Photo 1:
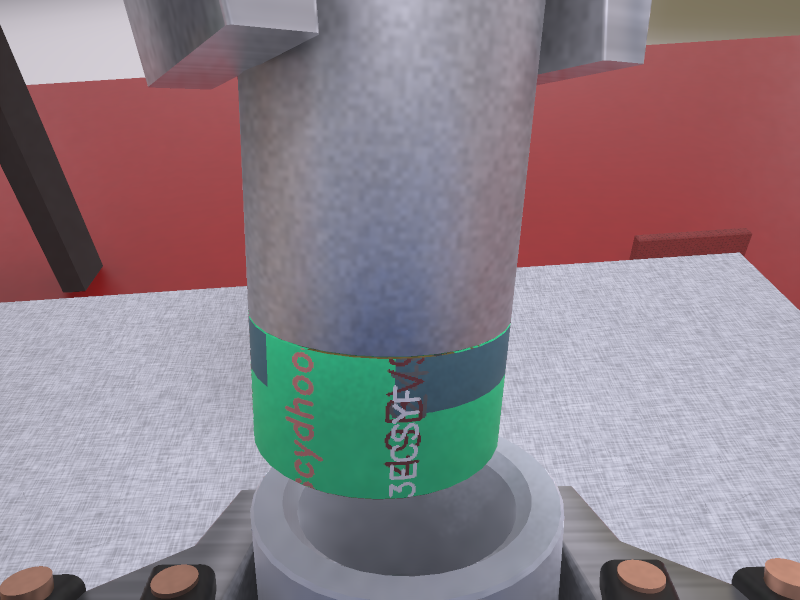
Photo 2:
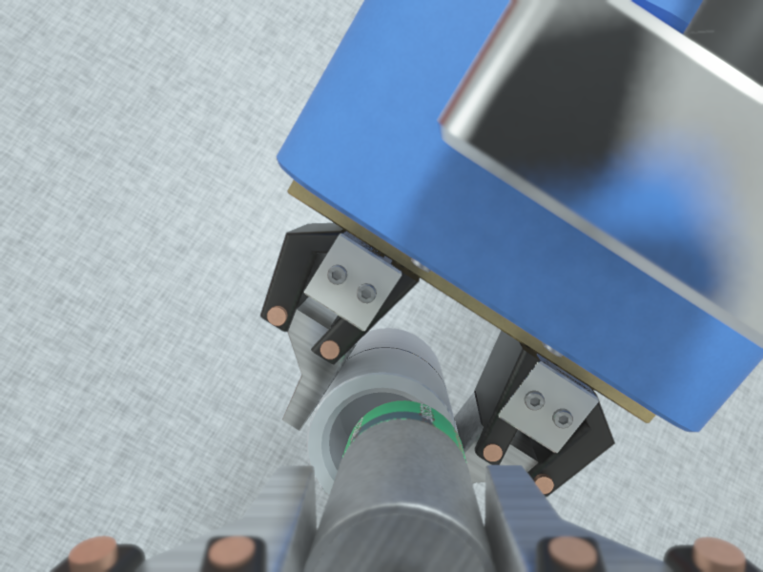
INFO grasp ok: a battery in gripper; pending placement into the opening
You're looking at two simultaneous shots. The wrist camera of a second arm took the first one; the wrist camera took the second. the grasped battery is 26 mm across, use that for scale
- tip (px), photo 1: (377, 424)
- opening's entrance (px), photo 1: (406, 486)
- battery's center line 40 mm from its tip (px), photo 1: (390, 17)
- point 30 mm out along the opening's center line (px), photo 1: (404, 242)
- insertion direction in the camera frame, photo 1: [0.01, 0.97, 0.26]
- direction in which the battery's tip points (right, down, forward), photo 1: [-0.04, 0.95, 0.31]
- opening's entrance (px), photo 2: (382, 447)
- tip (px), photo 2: (404, 458)
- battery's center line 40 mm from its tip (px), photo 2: (401, 560)
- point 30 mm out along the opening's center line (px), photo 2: (376, 515)
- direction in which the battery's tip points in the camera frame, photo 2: [0.05, -0.05, 1.00]
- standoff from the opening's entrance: 10.8 mm
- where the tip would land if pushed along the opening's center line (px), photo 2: (404, 438)
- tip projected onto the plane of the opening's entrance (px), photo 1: (379, 511)
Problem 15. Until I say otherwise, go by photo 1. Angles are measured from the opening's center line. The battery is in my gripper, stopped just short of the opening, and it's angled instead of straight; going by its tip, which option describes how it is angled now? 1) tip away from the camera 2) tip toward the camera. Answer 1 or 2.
1
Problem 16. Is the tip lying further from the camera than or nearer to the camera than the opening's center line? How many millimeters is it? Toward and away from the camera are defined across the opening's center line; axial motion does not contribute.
nearer, 4.7 mm
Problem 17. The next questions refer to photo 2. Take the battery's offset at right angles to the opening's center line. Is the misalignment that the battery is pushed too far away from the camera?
No
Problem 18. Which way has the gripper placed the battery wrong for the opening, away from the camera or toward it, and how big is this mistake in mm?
Toward the camera, 2.5 mm.
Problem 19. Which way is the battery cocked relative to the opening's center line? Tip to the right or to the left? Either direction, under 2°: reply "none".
none
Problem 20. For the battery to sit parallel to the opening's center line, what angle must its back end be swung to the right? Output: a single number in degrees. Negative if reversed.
1
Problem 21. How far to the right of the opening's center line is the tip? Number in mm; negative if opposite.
5.1
